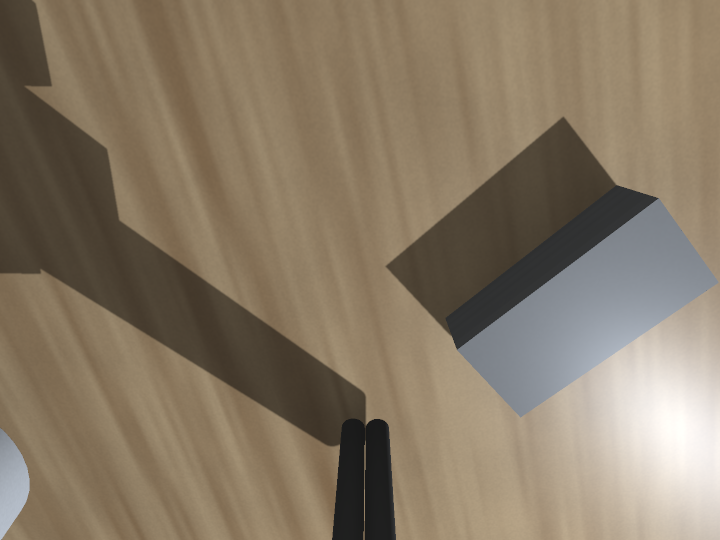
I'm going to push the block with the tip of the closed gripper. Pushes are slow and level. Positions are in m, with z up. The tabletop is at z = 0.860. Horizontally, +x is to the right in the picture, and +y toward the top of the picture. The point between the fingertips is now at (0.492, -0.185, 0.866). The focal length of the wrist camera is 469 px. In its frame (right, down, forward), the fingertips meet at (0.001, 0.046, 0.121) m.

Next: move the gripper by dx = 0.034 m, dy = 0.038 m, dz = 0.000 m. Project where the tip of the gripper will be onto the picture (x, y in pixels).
(511, 312)

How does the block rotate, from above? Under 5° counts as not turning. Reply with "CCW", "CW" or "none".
CW
